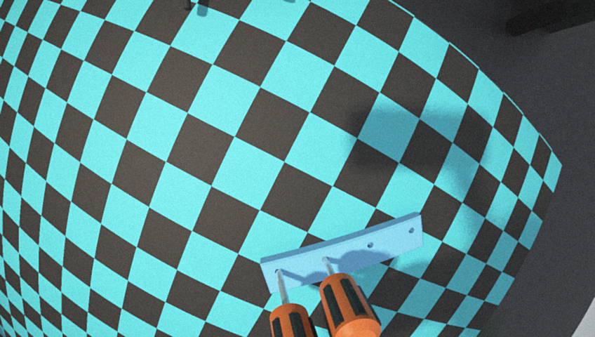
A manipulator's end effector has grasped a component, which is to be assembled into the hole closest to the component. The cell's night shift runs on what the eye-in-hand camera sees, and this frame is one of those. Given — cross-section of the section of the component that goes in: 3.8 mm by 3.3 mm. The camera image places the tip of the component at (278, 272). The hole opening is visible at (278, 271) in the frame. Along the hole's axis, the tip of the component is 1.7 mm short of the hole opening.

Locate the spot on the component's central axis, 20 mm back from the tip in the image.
(283, 293)
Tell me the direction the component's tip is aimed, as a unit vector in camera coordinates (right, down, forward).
[-0.18, -0.23, 0.96]
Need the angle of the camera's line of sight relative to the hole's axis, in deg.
29
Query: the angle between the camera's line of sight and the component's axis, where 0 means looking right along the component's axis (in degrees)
37
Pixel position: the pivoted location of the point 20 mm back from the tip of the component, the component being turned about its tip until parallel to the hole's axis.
(279, 290)
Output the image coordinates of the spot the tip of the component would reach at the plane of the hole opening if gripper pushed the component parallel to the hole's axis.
(278, 270)
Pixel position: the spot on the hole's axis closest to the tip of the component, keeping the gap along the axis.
(278, 273)
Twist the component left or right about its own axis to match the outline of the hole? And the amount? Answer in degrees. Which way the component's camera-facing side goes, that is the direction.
Hard to tell from this view: probably between 25° left and 18° right. I'd look again from closer, or from another side.
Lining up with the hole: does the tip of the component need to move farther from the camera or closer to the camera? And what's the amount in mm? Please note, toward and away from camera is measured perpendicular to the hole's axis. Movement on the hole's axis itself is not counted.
1 mm farther
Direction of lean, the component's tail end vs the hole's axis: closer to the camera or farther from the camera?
Farther
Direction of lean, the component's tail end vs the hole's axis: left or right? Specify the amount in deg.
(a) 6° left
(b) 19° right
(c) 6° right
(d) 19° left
c
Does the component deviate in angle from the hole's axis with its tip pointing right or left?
Left
